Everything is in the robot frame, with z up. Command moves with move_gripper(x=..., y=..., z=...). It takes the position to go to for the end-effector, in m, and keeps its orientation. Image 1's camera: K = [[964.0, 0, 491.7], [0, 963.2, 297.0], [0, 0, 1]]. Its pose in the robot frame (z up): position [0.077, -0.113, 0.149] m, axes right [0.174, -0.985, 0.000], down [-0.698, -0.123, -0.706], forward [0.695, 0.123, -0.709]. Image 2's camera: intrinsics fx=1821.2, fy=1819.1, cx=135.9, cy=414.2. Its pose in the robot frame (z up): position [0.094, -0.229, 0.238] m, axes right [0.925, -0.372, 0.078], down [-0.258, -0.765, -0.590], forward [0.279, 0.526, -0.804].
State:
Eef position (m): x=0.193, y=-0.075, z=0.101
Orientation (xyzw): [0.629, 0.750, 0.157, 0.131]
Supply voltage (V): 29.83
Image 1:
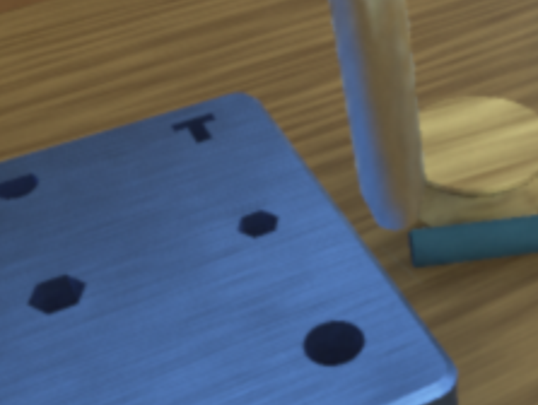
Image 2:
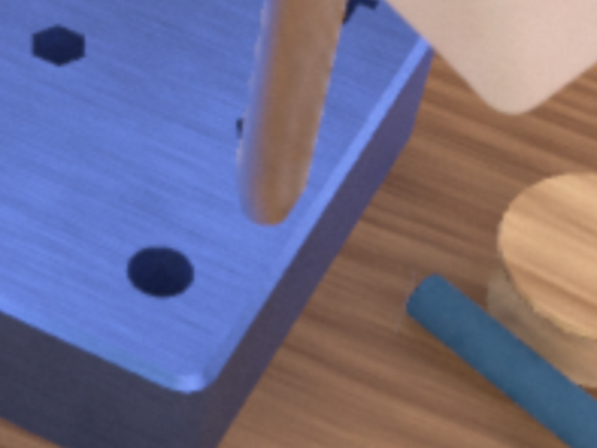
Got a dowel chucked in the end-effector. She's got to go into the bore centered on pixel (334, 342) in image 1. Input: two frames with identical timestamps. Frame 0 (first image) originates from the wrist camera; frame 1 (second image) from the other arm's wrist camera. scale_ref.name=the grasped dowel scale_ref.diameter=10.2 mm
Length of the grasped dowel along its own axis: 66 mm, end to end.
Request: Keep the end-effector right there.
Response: move_gripper(x=0.193, y=-0.075, z=0.101)

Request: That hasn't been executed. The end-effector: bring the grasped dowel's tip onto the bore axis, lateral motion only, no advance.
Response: move_gripper(x=0.183, y=-0.065, z=0.101)

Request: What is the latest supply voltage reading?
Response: 29.83 V
